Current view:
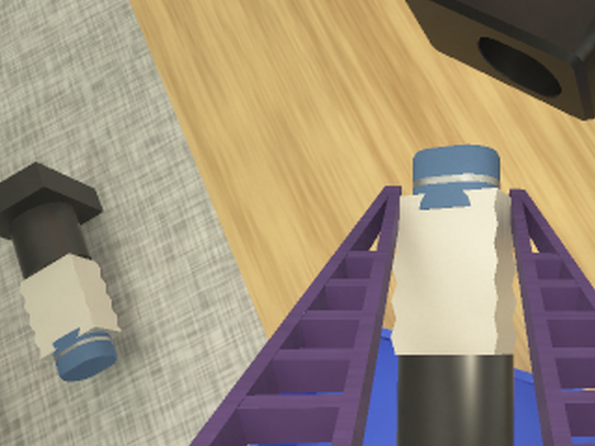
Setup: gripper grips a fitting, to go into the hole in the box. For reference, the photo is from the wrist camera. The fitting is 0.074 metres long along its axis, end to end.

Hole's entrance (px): (518, 68)
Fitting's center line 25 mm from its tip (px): (455, 278)
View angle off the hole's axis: 69.0 degrees
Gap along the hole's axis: 22.5 mm
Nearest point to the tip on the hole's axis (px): (459, 157)
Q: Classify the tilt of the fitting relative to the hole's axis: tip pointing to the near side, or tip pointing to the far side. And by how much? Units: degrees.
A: Far side, 10.2 degrees
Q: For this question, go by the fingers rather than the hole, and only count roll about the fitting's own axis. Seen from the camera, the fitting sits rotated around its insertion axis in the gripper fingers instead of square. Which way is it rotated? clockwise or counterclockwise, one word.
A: counterclockwise
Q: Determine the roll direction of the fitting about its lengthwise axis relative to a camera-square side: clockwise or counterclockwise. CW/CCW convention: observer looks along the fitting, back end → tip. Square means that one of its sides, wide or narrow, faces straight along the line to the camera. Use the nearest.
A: Counterclockwise
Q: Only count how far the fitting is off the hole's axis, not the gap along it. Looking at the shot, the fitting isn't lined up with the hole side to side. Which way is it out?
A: Left
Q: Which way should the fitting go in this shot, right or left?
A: It should go right.
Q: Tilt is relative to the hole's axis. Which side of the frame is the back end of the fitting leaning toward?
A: Right
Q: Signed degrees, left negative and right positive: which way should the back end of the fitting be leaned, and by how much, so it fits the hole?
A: -31.5°
